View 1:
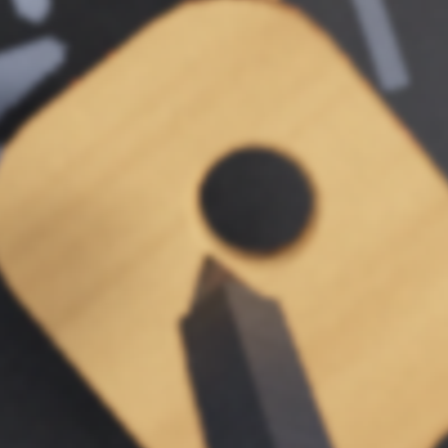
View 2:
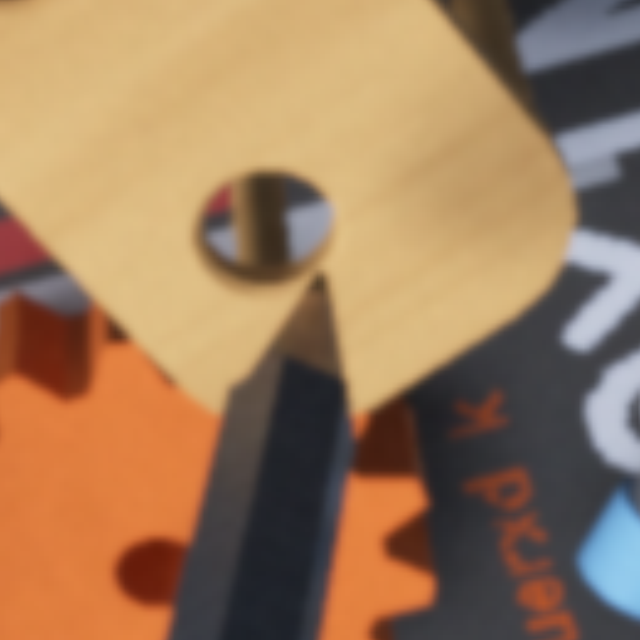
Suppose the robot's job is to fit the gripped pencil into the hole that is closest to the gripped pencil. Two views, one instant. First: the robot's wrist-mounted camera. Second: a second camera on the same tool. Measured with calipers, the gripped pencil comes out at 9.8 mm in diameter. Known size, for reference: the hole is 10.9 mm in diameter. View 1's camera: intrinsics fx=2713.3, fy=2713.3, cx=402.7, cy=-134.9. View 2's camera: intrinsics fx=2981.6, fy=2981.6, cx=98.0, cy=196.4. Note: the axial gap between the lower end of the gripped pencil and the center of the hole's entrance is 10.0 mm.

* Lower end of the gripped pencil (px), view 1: (208, 258)
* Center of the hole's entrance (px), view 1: (253, 206)
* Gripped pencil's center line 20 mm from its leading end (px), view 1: (232, 335)
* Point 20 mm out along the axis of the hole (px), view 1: (240, 263)
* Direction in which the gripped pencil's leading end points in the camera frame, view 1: [-0.17, -0.17, 0.97]
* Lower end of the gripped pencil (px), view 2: (321, 275)
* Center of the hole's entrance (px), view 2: (269, 233)
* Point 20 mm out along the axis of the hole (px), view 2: (282, 372)
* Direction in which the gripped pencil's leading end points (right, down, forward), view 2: [0.17, -0.45, 0.88]
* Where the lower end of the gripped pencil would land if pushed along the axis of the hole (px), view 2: (313, 209)
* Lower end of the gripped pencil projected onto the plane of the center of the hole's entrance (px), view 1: (216, 229)
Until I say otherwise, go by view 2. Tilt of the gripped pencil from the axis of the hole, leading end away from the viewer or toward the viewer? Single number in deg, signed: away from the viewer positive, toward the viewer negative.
5
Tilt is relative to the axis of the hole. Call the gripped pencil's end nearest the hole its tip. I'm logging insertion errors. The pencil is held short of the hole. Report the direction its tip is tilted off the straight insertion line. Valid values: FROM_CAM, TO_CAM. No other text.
FROM_CAM
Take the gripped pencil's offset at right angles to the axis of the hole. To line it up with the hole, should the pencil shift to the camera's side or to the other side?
the other side
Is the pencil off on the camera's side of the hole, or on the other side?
the camera's side
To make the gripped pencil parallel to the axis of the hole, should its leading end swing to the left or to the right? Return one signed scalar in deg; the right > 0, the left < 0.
-9
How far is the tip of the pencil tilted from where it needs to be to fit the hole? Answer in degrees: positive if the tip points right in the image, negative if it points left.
+9°
